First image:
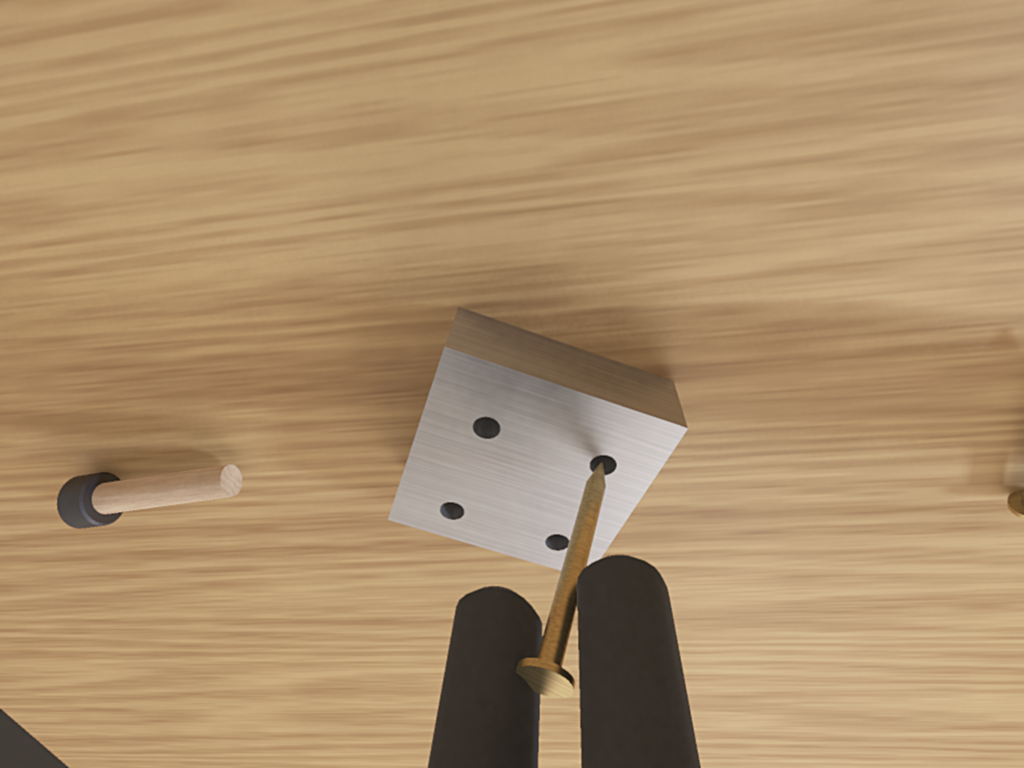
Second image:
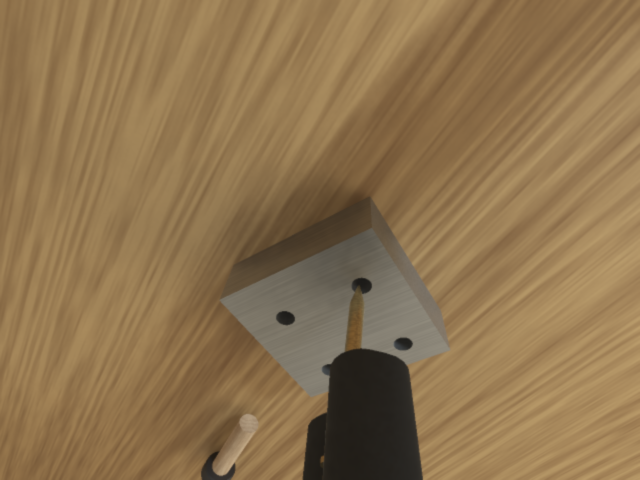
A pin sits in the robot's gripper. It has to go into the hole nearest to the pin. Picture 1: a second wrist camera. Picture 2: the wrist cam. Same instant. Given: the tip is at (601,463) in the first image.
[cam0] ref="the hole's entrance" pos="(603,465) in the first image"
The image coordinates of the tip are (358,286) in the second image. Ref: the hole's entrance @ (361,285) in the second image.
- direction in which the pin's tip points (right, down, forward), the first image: [0.30, -0.60, 0.74]

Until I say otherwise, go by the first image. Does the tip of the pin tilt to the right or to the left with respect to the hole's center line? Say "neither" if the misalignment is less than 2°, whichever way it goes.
right

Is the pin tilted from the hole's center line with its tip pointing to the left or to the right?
right
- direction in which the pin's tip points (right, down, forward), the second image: [0.14, -0.73, 0.67]

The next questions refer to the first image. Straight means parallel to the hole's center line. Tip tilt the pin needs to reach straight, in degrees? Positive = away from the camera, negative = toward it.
+4°
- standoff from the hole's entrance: 0.2 mm
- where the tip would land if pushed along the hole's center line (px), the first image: (601,462)
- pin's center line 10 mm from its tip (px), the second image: (355,322)
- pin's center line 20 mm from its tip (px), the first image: (577,556)
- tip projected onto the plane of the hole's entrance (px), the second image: (358,285)
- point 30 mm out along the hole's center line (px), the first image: (616,613)

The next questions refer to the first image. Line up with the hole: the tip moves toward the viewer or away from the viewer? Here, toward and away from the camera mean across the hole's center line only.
away

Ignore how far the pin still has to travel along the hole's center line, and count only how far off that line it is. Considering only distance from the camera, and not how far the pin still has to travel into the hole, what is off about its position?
It is too close to the camera
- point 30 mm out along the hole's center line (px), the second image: (363,394)

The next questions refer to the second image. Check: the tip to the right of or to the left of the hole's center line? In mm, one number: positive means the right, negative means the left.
-0.6

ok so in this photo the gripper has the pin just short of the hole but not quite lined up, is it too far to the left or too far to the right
too far to the left
